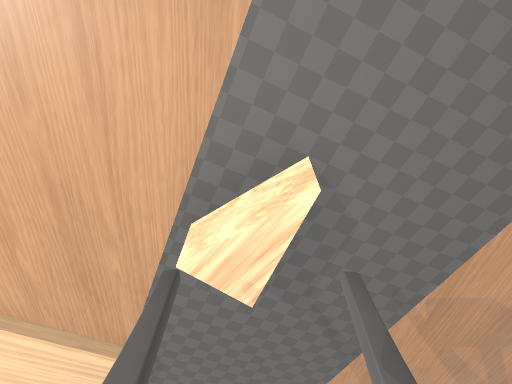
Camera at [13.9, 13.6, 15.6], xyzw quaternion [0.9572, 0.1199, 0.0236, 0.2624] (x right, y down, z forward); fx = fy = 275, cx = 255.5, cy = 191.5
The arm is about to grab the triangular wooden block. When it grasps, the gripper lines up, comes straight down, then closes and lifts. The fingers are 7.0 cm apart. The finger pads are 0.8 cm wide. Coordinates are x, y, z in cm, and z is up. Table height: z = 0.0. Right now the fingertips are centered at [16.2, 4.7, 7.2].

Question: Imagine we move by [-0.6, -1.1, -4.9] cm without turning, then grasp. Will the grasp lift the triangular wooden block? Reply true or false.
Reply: true

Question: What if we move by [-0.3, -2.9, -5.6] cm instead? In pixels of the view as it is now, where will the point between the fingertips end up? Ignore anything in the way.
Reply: [245, 239]

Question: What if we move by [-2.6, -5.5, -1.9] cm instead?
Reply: [193, 306]

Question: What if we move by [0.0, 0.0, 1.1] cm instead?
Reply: [260, 296]

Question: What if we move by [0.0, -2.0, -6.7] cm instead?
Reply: [253, 220]
